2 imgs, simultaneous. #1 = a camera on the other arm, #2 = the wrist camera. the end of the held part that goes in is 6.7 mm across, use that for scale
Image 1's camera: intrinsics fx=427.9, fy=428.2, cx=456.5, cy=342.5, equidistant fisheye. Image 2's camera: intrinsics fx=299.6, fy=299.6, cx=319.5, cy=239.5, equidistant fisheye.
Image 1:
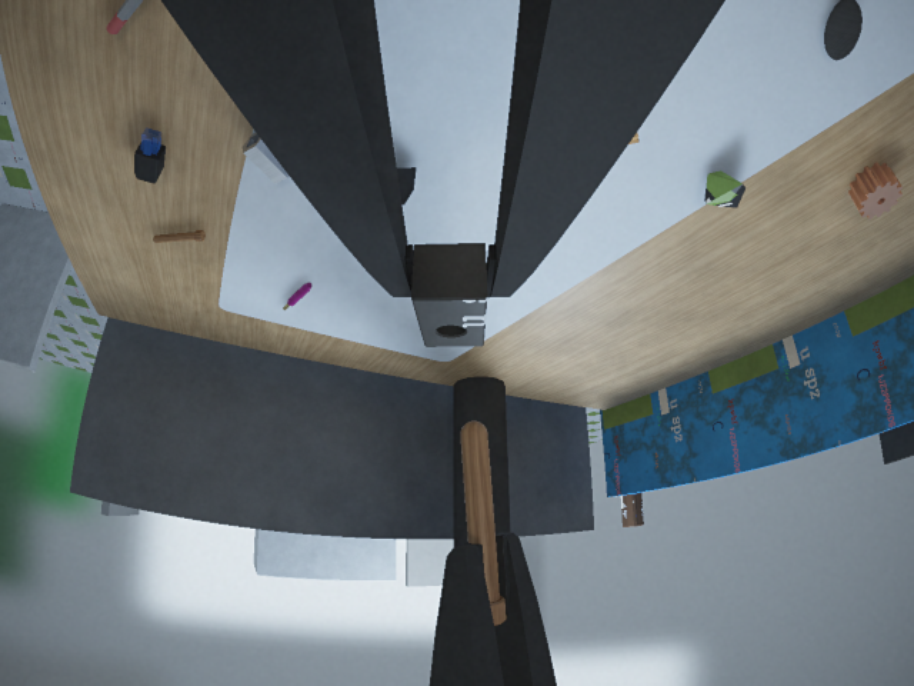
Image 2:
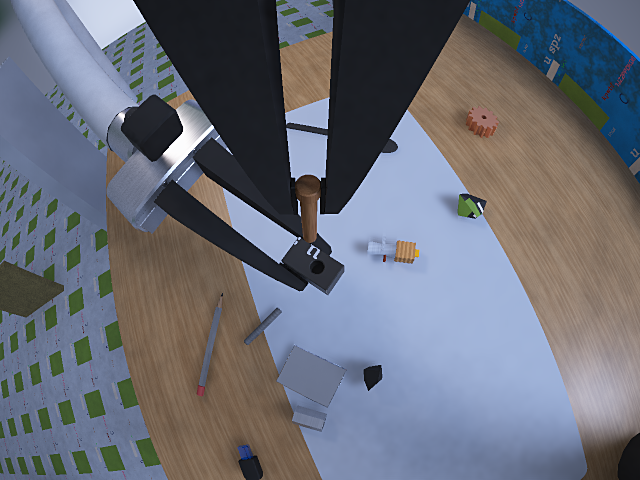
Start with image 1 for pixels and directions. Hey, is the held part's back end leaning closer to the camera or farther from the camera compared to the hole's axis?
Farther
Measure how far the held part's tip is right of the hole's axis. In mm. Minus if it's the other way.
5.7
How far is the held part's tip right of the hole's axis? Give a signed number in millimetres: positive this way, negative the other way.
5.7
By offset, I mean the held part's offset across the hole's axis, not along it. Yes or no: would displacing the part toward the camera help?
No
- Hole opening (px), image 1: [450, 331]
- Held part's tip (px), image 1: [472, 421]
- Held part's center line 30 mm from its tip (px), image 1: [481, 540]
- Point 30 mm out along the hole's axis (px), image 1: [450, 439]
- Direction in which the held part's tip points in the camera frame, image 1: [-0.07, -0.96, 0.28]
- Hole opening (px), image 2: [316, 266]
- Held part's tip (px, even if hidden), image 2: [309, 238]
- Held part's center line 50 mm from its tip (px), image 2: [308, 187]
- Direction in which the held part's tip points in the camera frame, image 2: [-0.02, 0.35, 0.93]
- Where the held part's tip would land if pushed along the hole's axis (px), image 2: [315, 254]
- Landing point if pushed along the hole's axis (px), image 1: [471, 323]
